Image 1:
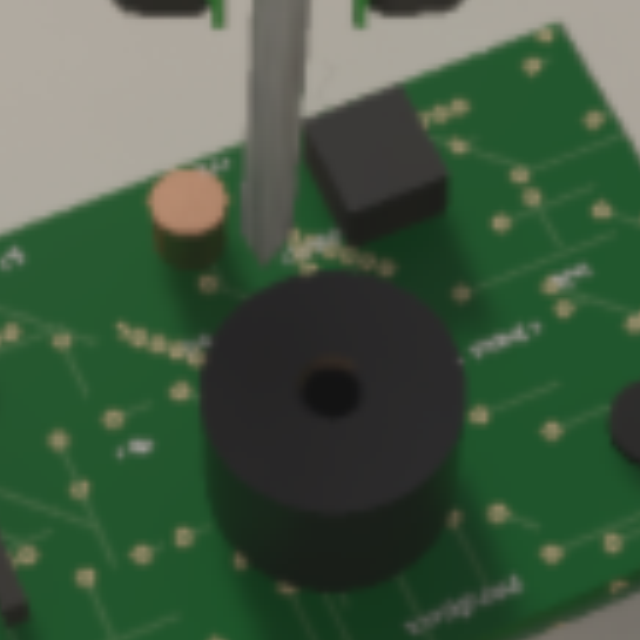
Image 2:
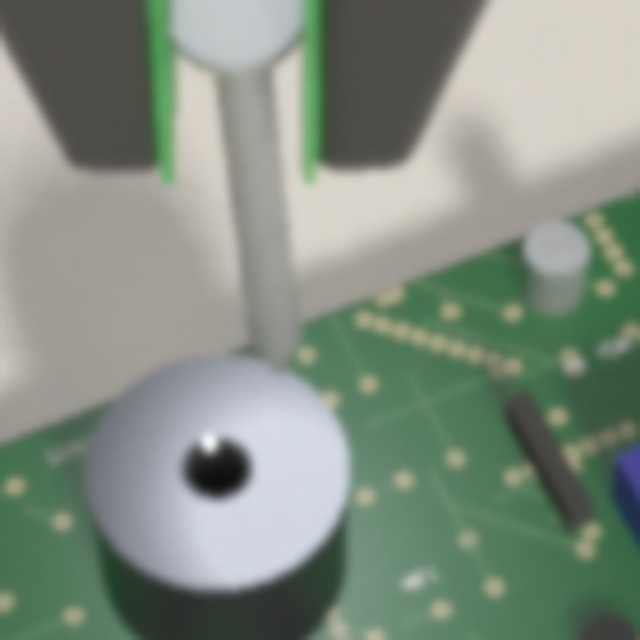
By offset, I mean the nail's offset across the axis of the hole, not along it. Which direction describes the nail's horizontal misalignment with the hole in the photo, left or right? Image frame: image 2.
Right

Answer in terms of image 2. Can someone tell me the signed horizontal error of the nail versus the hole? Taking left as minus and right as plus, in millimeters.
+5 mm

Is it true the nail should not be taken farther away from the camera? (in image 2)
No

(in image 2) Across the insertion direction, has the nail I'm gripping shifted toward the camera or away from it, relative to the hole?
It has shifted toward the camera.

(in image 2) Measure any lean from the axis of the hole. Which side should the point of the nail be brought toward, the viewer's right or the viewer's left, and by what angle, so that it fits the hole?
The viewer's left, 2°
